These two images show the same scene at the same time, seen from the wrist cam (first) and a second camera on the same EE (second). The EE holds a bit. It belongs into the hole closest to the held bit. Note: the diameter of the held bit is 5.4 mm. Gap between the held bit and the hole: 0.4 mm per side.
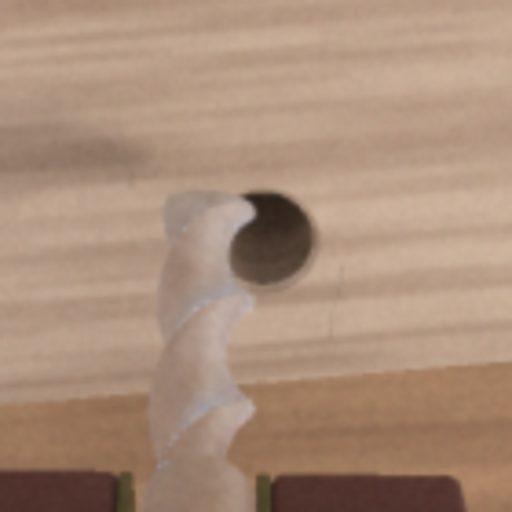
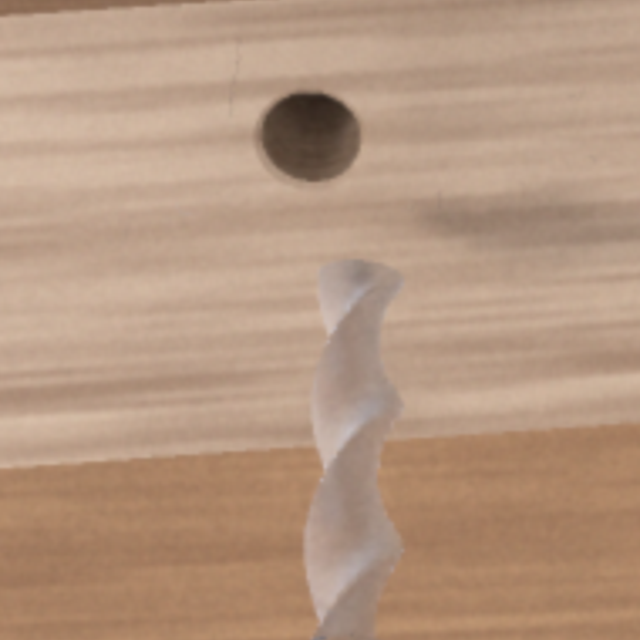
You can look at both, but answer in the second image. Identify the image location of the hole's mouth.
(311, 140)
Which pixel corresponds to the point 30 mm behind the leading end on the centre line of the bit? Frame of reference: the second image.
(353, 579)
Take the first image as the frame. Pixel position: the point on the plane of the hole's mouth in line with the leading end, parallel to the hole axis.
(211, 163)
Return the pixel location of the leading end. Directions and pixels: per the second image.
(361, 277)
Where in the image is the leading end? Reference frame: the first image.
(209, 208)
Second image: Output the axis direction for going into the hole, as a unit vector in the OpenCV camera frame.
[-0.07, -0.67, 0.74]
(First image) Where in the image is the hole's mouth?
(262, 240)
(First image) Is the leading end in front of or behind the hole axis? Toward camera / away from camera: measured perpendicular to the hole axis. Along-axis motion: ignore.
In front
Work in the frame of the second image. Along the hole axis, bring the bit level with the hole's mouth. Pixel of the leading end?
(363, 213)
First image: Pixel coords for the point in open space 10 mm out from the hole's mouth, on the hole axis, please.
(263, 305)
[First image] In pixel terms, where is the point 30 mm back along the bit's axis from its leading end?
(201, 432)
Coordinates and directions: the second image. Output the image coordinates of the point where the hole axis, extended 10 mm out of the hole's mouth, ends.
(306, 224)
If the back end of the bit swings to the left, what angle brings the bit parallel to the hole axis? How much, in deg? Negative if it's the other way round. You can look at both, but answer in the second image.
0.0
